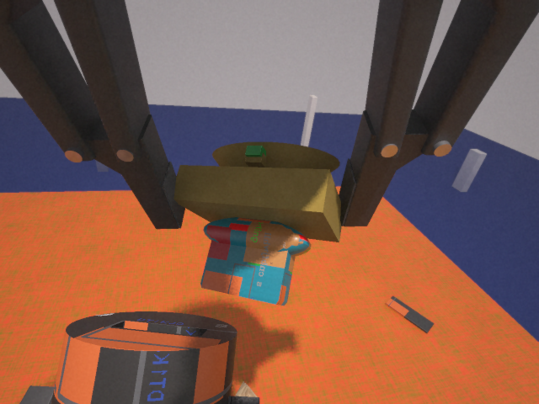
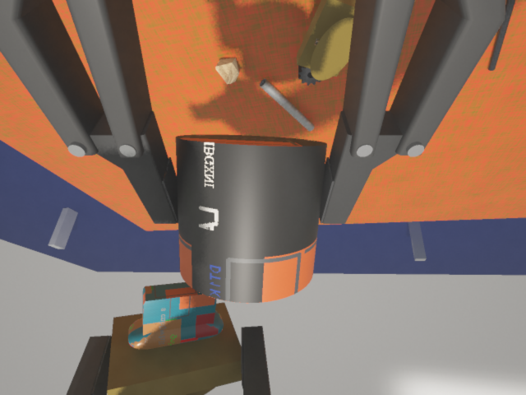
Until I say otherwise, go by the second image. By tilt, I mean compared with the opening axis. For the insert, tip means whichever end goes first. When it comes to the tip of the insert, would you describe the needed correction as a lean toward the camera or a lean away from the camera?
Away
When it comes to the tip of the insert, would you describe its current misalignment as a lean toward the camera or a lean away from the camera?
Toward
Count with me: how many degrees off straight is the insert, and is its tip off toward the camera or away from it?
7 degrees, toward the camera.
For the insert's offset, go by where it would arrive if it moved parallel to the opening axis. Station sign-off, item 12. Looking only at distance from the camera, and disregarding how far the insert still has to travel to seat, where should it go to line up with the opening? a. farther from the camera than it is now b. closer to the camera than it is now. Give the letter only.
b
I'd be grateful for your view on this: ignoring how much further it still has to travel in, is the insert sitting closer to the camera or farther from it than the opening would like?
farther
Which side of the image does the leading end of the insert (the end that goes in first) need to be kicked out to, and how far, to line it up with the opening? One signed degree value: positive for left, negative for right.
5°
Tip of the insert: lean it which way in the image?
Left
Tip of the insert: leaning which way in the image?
Right
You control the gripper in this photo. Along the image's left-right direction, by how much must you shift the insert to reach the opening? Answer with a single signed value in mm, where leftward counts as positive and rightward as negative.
-27 mm
